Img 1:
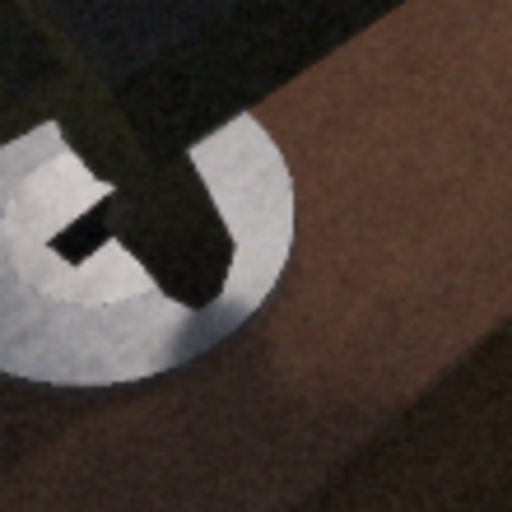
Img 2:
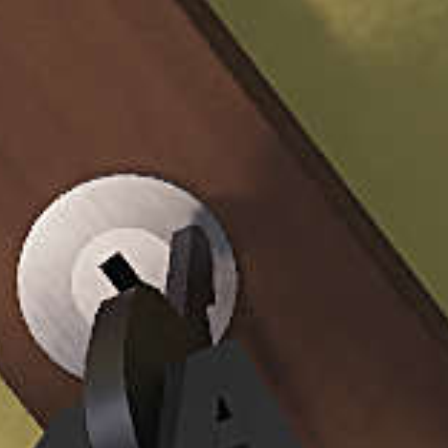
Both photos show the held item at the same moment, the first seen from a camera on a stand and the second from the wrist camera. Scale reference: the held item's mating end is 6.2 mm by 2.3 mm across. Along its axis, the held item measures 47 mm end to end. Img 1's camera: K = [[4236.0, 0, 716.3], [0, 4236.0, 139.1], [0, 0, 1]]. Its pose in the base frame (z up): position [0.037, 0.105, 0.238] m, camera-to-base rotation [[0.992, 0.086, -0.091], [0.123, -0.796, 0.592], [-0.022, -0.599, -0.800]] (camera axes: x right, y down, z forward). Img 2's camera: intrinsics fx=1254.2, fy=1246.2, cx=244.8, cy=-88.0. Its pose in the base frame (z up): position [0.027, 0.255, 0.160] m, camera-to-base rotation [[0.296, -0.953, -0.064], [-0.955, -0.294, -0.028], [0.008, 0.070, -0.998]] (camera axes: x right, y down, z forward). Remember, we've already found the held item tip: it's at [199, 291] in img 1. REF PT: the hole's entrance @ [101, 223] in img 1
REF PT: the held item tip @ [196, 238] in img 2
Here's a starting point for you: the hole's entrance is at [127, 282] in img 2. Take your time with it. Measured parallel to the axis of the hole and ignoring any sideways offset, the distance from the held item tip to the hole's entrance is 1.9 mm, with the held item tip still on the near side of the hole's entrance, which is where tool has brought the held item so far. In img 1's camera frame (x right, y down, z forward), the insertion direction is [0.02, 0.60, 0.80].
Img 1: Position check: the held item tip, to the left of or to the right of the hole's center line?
Right
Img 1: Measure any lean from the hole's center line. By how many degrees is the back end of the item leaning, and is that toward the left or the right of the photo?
10°, toward the left.
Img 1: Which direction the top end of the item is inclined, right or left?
It is inclined to the left.
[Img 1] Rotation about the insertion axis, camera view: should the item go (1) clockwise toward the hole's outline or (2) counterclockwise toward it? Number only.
2
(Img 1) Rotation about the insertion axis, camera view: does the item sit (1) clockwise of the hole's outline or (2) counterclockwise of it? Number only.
1
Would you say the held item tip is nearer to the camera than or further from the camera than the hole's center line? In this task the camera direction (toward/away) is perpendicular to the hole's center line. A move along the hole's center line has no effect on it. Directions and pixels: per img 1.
Nearer
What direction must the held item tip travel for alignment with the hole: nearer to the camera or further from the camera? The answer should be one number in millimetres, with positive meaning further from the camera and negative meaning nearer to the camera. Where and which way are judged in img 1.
8.1
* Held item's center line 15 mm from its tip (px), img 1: [124, 150]
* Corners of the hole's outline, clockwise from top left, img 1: [44, 243], [126, 178], [157, 203], [75, 269]
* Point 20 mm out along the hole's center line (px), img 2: [108, 359]
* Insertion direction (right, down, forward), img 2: [-0.01, -0.07, 1.00]
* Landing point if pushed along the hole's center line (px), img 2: [196, 232]
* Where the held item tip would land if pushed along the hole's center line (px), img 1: [203, 309]
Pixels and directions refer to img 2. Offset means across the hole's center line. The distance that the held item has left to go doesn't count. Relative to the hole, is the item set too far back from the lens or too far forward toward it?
Too far forward toward the lens, 6.7 mm.
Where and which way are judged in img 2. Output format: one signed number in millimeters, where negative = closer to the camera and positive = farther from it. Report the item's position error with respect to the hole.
-6.7
